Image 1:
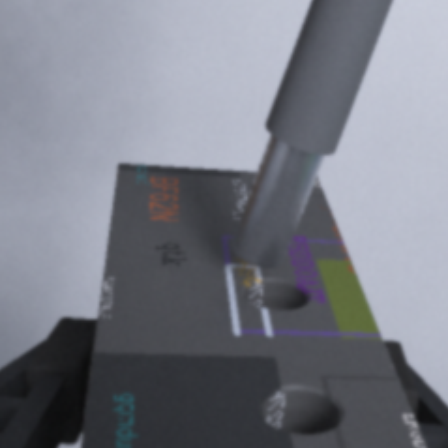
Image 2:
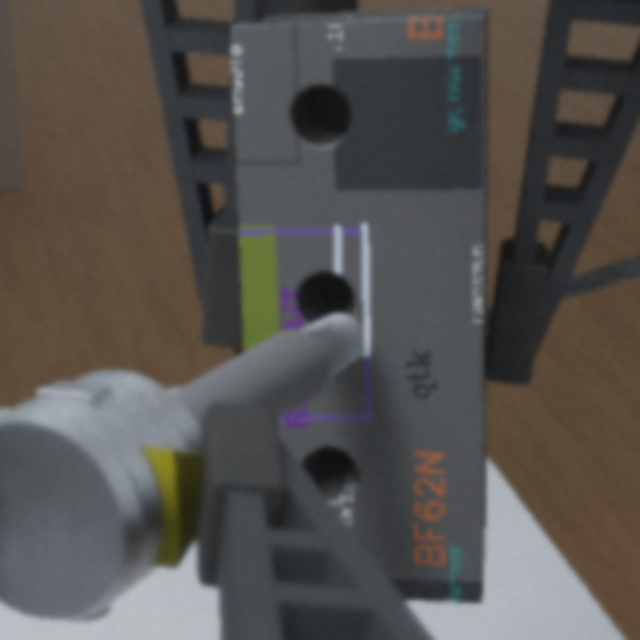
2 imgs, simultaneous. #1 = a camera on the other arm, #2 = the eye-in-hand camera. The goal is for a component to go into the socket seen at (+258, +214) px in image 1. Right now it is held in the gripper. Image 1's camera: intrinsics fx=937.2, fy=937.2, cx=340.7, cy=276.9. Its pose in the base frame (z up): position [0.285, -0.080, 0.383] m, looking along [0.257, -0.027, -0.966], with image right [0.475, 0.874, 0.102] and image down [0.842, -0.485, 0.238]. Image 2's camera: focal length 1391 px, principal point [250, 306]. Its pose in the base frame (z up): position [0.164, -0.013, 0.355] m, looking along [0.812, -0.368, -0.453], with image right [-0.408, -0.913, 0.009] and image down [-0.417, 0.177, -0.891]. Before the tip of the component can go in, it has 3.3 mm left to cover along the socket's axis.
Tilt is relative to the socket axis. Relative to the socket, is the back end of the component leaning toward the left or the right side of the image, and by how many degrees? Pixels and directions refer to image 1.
Toward the right side, 14 degrees

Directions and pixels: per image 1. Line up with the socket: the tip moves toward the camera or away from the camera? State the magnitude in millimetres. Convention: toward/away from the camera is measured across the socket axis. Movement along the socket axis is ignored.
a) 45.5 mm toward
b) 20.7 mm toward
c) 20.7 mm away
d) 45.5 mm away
c

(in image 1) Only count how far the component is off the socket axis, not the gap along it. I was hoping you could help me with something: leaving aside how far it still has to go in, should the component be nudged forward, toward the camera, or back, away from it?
back
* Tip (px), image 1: [256, 253]
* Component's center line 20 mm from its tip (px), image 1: [311, 108]
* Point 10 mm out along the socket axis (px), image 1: [265, 150]
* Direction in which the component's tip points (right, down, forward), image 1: [-0.36, 0.84, 0.42]
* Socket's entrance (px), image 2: [330, 475]
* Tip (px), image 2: [340, 338]
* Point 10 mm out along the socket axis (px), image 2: [320, 502]
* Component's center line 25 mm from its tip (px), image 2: [267, 382]
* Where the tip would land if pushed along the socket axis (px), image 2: [343, 332]
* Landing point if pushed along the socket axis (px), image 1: [254, 277]
